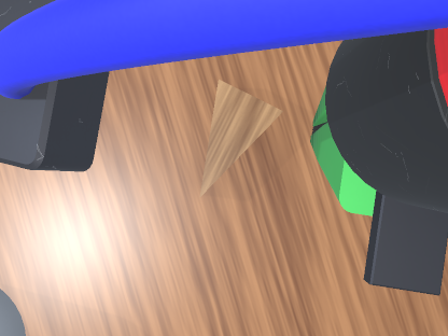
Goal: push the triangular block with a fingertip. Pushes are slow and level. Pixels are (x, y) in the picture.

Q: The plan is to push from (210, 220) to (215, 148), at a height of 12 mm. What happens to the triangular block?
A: It slides, and turns clockwise by about 45° (seen from above).
